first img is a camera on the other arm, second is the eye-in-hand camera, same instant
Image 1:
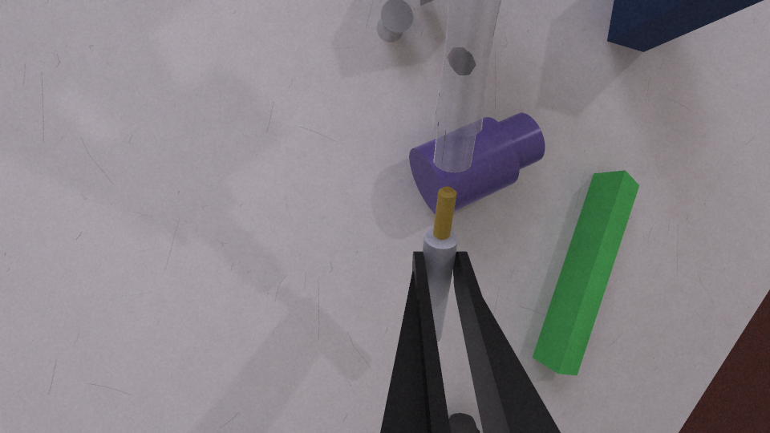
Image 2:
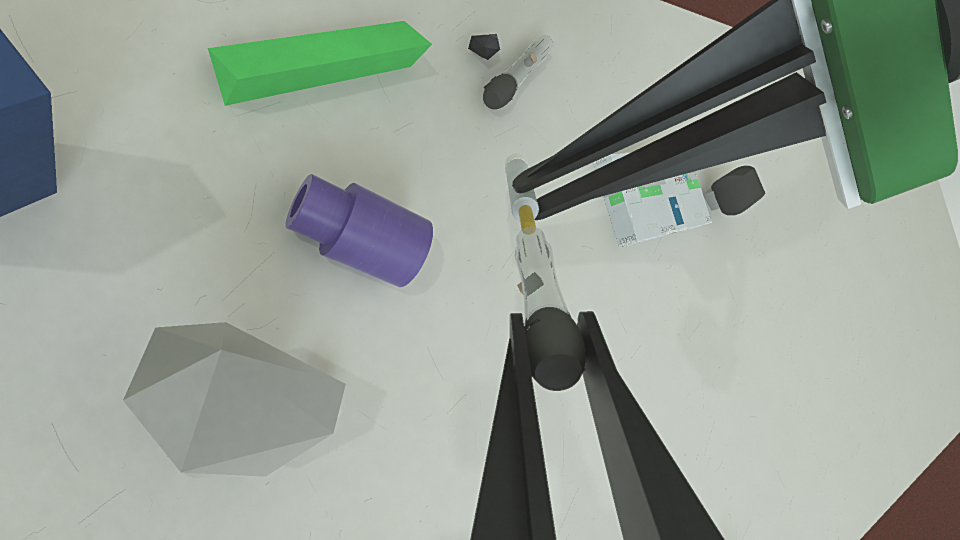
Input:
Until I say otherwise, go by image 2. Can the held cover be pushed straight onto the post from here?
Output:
Yes. It's lined up and straight, so push it straight on.
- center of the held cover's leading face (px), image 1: [452, 163]
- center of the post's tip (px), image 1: [447, 189]
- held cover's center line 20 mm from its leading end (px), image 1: [460, 102]
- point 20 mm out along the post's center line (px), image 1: [455, 134]
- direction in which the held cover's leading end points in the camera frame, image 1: [-0.02, 0.79, 0.61]
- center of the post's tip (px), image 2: [529, 229]
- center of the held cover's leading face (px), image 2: [530, 239]
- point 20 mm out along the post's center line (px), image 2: [533, 251]
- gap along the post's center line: 0.0100 m
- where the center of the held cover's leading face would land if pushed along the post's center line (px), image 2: [528, 229]
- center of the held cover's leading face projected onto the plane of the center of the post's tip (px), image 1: [448, 189]
